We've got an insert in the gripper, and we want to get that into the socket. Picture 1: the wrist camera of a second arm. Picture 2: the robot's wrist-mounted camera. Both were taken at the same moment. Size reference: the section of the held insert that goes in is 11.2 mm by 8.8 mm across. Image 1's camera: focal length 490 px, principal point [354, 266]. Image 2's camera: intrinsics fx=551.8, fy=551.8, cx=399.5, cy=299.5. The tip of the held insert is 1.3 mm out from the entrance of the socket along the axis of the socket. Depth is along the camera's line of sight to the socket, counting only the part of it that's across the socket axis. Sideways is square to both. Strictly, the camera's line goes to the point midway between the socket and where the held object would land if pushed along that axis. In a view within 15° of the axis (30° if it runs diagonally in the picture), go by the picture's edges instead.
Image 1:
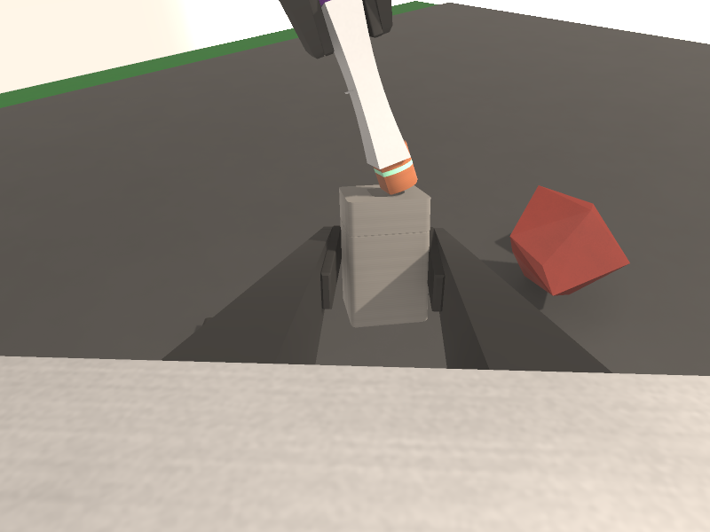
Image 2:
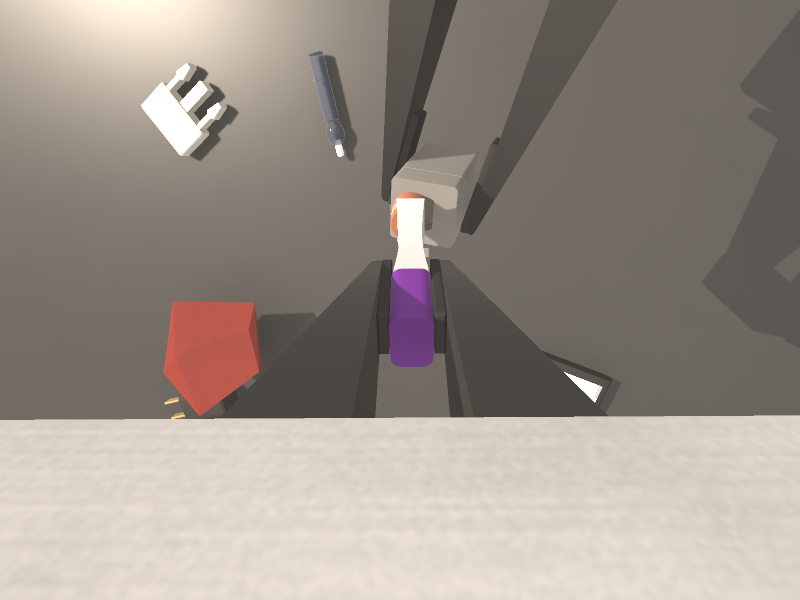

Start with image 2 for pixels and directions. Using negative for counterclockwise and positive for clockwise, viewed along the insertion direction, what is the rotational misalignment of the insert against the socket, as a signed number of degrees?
-3°
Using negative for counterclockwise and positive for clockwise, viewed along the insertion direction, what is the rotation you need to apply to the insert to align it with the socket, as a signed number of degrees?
+3°
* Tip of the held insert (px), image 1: [396, 187]
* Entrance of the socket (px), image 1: [382, 192]
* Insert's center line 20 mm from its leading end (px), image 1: [371, 109]
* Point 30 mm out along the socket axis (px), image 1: [381, 66]
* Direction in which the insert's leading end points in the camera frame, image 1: [0.33, 0.87, 0.36]
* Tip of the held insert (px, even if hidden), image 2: [410, 208]
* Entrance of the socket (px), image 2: [422, 213]
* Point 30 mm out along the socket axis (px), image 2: [389, 261]
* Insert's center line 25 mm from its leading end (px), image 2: [410, 251]
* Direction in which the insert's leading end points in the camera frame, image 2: [0.01, -0.59, 0.81]
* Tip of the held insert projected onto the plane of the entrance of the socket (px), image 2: [411, 206]
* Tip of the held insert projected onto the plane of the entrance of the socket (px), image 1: [396, 192]
